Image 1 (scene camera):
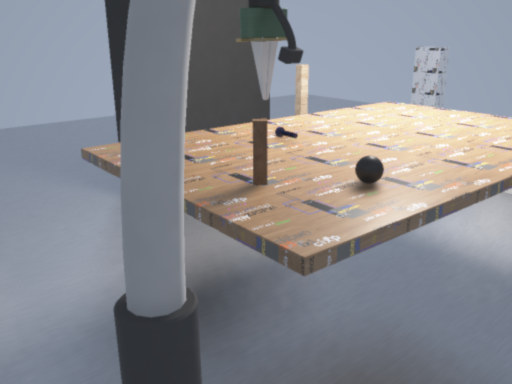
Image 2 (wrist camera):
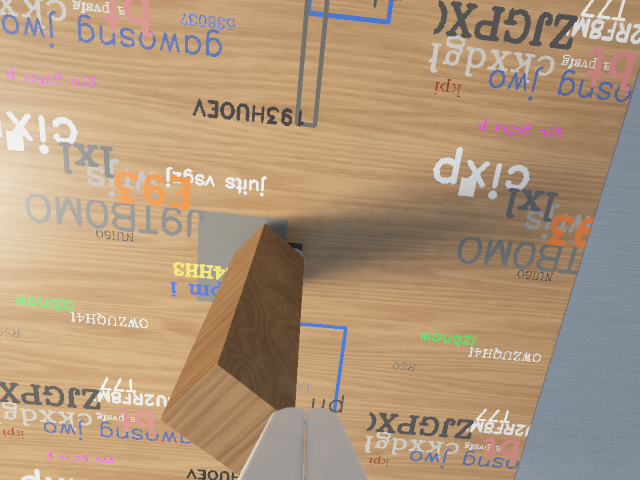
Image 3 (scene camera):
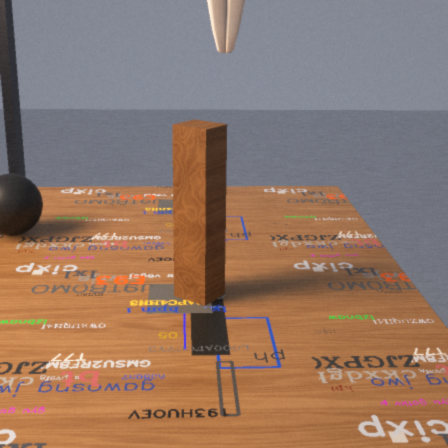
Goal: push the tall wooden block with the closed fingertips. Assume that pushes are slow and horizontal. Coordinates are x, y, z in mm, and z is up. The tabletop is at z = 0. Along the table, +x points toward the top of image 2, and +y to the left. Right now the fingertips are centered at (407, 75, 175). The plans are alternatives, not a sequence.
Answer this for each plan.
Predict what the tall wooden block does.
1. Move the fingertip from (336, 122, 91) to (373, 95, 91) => It starts to tip over.
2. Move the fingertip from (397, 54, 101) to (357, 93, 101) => It starts to tip over.
